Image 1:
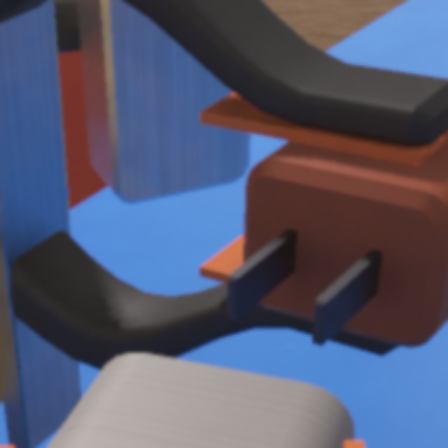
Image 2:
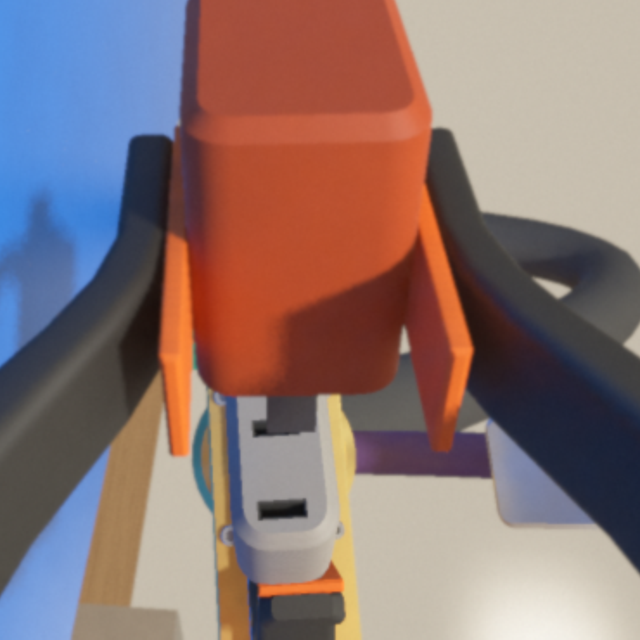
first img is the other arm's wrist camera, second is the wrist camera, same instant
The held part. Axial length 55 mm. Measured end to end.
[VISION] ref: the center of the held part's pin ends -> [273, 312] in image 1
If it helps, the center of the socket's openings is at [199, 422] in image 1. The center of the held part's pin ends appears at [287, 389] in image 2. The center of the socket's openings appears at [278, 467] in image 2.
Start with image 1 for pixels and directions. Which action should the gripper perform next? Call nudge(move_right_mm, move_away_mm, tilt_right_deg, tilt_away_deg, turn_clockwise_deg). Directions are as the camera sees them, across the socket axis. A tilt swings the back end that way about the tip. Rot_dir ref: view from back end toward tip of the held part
nudge(-1.5, 1.9, -14, 7, -2)
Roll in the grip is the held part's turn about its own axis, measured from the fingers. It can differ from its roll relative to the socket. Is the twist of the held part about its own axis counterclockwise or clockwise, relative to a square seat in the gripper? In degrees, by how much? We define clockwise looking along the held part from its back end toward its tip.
0 degrees
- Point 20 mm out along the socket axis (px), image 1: [245, 337]
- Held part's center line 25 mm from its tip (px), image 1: [359, 236]
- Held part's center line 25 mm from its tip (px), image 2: [291, 256]
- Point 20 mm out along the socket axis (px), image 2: [279, 419]
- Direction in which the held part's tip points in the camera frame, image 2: [0.03, 0.80, 0.60]
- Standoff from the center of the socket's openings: 25.4 mm
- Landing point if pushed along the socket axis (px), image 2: [285, 453]
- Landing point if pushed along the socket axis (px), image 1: [217, 416]
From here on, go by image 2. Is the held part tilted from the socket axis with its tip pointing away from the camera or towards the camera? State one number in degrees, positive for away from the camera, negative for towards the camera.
-15
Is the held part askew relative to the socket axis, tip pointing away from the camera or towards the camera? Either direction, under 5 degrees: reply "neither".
Towards
